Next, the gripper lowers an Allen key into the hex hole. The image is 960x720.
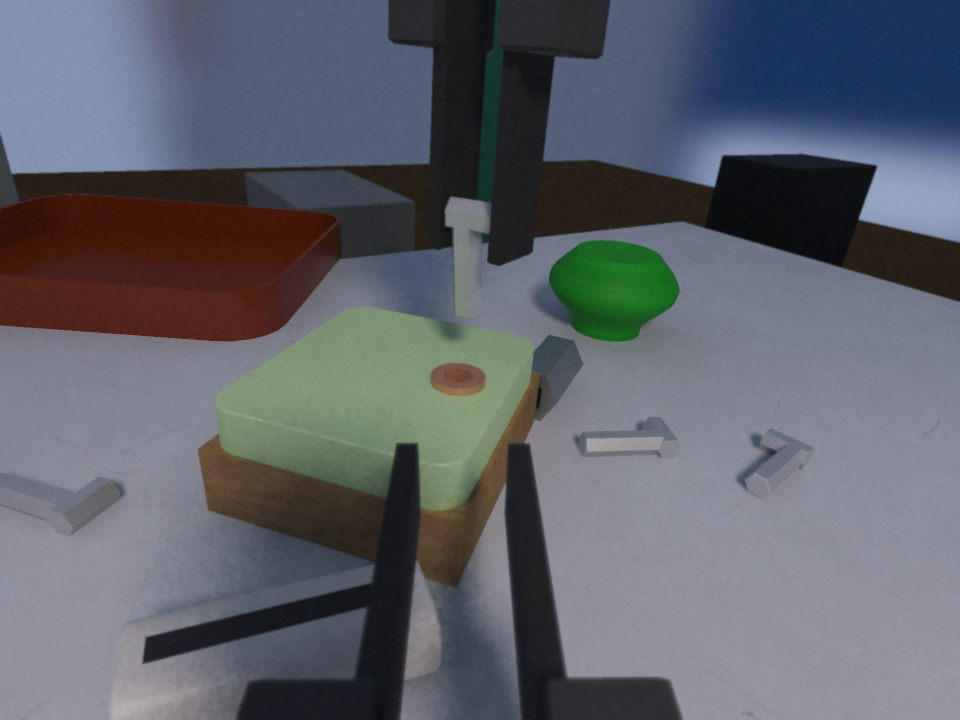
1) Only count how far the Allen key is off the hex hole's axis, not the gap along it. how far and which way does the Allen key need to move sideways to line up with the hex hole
1.6 mm left
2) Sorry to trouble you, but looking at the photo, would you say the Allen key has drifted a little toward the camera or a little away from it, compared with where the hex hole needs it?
away
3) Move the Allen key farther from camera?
No
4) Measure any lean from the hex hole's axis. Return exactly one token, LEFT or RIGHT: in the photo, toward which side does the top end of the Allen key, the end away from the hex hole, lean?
LEFT
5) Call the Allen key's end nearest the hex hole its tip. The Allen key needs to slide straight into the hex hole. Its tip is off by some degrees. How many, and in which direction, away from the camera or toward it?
11 degrees, away from the camera.
